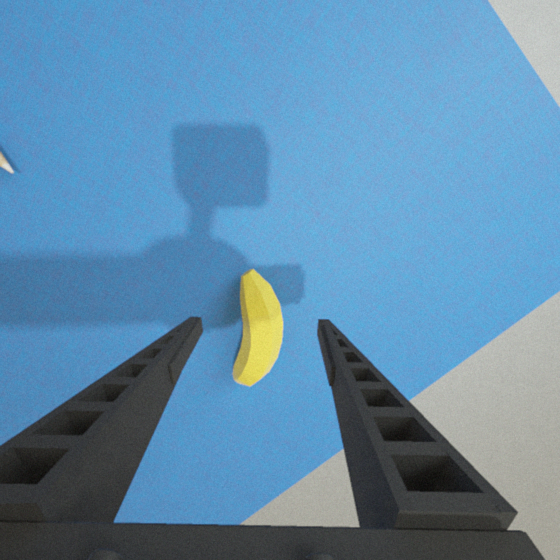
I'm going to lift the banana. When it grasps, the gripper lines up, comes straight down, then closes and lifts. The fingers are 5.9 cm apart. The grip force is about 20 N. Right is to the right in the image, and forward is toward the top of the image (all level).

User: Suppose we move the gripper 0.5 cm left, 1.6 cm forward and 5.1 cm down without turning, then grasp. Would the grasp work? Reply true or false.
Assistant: false
